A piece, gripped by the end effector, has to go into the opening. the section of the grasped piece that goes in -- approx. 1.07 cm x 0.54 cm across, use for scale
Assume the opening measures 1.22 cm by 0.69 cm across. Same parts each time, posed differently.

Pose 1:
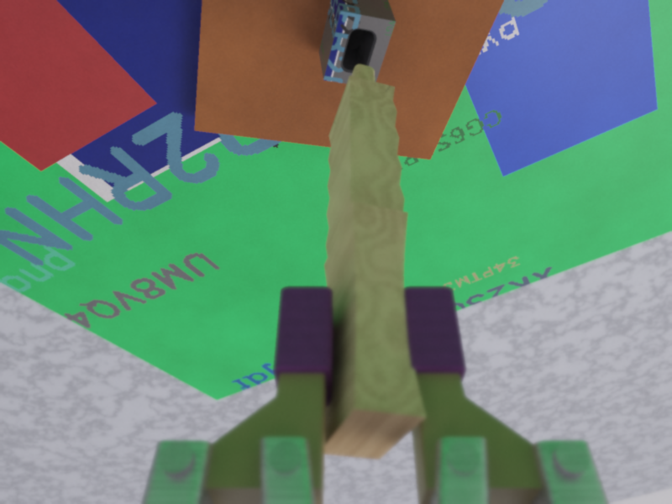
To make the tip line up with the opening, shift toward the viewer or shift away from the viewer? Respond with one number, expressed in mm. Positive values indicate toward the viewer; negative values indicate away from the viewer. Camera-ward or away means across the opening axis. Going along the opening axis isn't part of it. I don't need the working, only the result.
1
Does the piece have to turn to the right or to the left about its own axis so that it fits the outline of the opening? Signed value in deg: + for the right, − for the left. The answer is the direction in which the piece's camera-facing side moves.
-2
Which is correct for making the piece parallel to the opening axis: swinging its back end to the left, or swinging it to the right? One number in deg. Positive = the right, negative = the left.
7

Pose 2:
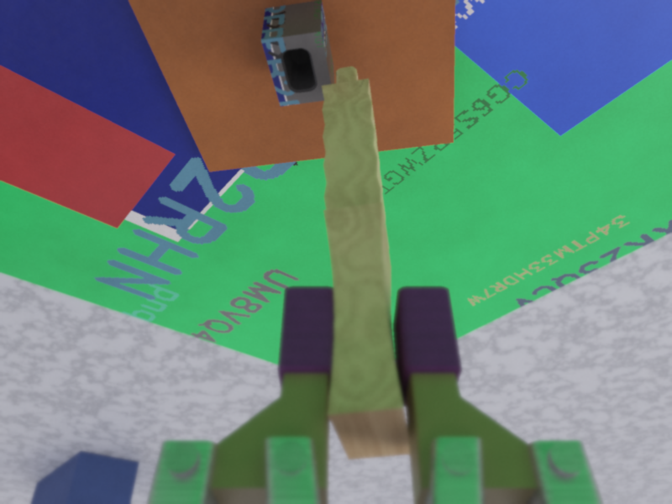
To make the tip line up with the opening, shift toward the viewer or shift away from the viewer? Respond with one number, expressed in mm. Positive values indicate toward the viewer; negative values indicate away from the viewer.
2
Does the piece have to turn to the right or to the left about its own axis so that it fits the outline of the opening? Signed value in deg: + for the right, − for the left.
0
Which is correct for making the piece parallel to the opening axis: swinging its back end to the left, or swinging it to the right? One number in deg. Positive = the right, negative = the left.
-1

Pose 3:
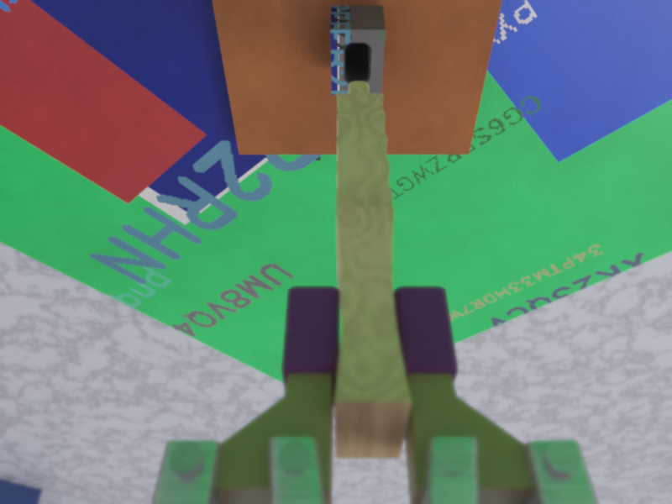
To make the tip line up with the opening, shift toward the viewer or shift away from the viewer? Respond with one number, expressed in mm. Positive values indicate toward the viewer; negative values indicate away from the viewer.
0
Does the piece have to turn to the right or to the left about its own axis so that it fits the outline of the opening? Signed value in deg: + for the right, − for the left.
0
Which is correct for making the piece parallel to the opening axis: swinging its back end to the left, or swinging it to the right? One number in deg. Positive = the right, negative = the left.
0
